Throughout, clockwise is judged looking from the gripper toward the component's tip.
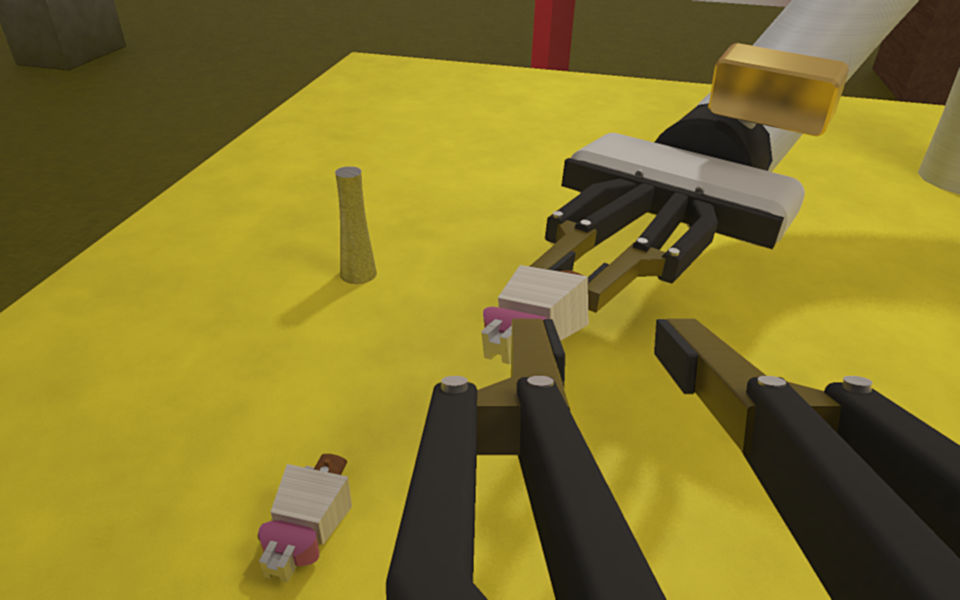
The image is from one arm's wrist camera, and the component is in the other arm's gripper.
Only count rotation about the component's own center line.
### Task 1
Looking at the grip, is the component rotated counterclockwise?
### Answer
no

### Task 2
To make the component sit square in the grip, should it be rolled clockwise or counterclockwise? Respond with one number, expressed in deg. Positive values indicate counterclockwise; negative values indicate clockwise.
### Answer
10

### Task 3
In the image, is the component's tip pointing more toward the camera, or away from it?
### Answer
toward
